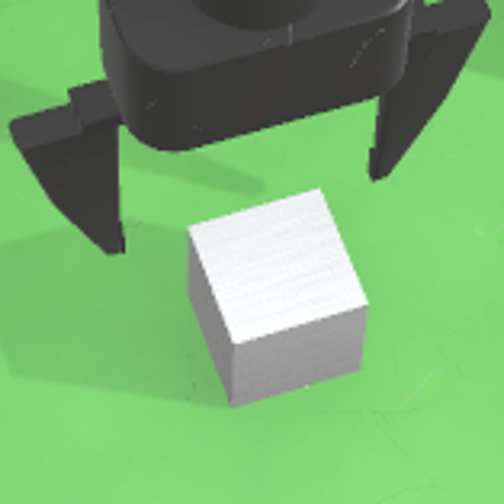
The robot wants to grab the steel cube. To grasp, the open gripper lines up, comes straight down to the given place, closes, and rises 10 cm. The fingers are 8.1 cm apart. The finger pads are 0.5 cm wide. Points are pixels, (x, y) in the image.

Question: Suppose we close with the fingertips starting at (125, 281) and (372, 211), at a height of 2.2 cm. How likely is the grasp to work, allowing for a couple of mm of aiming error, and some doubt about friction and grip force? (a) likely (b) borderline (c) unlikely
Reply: b
